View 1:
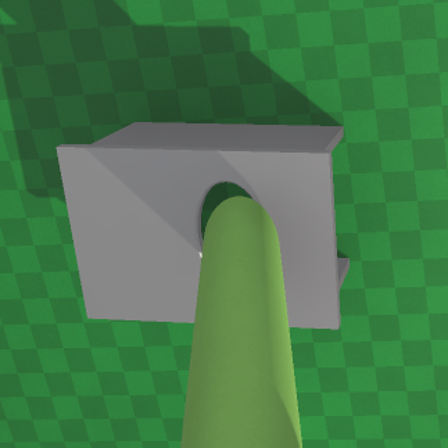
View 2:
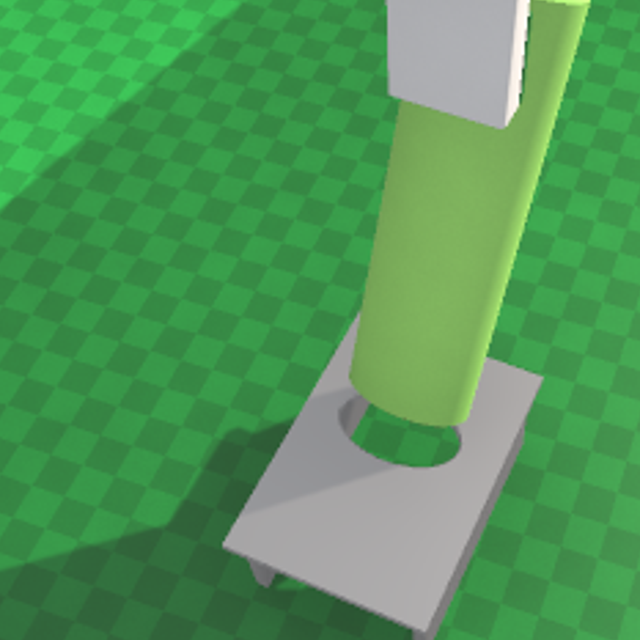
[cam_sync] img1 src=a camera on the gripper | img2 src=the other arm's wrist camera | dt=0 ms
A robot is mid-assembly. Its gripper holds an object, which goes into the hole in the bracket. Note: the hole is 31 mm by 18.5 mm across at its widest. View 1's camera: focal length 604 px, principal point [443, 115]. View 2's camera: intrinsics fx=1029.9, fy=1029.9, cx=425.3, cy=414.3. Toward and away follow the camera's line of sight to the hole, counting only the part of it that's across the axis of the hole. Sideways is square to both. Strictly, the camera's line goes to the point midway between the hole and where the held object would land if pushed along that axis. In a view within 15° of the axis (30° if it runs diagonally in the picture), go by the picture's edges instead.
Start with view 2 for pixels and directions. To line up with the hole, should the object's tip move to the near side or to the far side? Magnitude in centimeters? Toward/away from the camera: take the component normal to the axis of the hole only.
near side, 0.48 cm
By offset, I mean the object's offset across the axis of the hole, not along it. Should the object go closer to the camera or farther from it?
Closer
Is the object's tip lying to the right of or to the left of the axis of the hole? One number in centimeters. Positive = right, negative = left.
+0.25
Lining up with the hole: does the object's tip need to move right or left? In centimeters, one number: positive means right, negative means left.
-0.25
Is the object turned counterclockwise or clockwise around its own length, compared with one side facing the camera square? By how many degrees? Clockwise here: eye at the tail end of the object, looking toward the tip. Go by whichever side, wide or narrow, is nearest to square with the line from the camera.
clockwise, 15°
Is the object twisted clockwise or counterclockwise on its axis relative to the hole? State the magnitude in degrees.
0°
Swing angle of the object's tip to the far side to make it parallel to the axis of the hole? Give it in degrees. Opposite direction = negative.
+18
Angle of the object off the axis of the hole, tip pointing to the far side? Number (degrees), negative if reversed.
-18
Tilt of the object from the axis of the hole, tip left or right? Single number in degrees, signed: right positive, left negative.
-13
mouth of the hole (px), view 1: [231, 237]
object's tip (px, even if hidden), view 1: [242, 248]
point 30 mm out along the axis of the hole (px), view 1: [174, 301]
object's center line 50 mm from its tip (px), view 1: [243, 391]
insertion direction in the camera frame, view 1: [0.07, -0.27, 0.96]
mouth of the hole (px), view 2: [399, 427]
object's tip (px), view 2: [407, 397]
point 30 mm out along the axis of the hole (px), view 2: [393, 359]
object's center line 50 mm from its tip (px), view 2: [450, 217]
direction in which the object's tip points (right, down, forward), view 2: [-0.19, 0.74, 0.64]
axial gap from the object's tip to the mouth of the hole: 0.59 cm
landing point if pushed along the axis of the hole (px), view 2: [408, 410]
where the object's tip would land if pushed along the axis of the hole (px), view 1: [251, 237]
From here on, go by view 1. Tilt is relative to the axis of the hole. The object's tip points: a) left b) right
a
